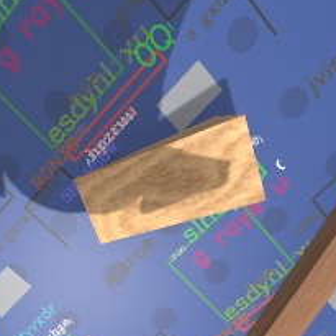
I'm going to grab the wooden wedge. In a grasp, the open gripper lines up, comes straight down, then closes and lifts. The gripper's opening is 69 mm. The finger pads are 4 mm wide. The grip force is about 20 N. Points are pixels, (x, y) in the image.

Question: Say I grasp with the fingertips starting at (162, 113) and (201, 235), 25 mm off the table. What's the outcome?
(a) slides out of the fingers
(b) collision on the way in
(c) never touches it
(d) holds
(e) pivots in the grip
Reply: d
